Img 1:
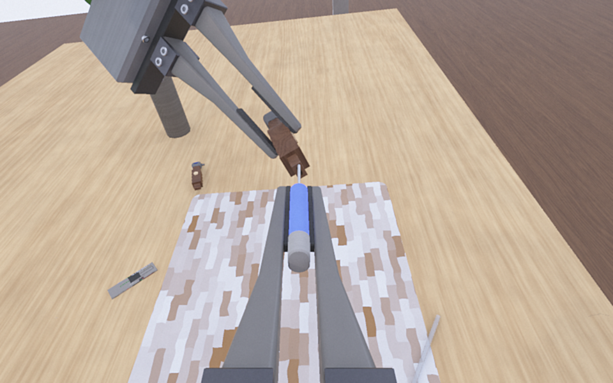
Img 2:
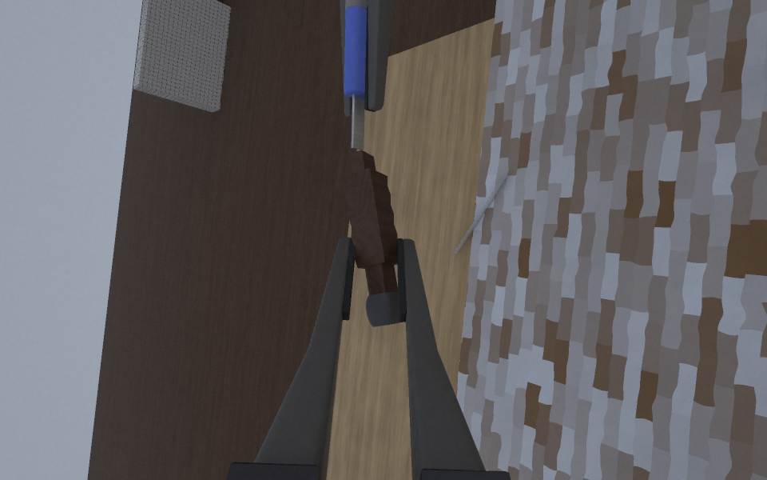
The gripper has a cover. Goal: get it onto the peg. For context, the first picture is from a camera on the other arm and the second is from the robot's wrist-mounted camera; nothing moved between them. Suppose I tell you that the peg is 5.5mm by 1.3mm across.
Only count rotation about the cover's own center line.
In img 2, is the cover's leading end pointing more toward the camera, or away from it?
away
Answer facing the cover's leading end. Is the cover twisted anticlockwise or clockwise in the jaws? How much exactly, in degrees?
clockwise, 29 deg
